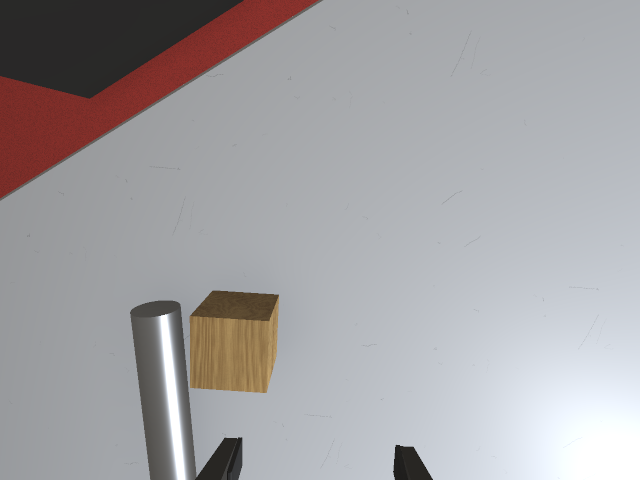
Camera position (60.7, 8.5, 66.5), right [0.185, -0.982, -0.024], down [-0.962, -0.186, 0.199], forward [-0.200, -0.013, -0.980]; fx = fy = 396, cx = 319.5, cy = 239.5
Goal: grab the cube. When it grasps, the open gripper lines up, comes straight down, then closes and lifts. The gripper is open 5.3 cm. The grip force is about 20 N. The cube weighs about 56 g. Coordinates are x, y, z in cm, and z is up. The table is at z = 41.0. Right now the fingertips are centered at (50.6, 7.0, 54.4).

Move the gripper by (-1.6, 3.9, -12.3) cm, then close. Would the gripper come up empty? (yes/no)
yes

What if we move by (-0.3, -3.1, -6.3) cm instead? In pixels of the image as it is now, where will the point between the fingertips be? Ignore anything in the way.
(379, 379)

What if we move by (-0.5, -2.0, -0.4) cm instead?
(370, 467)

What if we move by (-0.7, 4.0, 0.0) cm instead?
(202, 450)

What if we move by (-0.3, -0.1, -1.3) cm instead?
(320, 435)
